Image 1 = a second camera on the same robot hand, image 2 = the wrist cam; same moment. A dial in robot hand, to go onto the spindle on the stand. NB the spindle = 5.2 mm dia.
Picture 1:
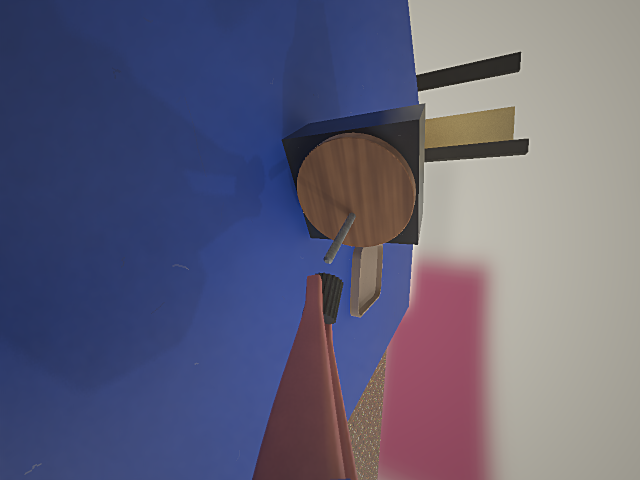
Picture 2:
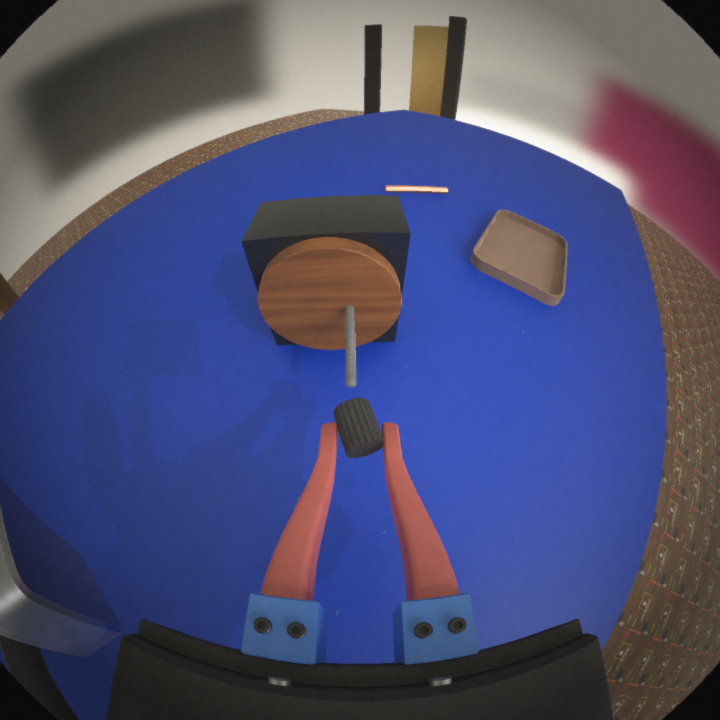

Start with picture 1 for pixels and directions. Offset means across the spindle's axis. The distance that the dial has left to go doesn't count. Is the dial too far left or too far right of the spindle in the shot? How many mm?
Right, 5.1 mm

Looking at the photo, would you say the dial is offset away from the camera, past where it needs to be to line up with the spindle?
No

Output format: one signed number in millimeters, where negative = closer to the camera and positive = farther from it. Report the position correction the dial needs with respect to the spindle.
3.0

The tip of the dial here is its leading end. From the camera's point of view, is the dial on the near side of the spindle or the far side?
The near side.

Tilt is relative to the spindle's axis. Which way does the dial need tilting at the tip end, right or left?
Right

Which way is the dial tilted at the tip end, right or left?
Left

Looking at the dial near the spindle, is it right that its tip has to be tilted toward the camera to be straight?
No

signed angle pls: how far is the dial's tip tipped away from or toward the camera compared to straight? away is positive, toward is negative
-11°

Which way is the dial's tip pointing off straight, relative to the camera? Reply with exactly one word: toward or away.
toward
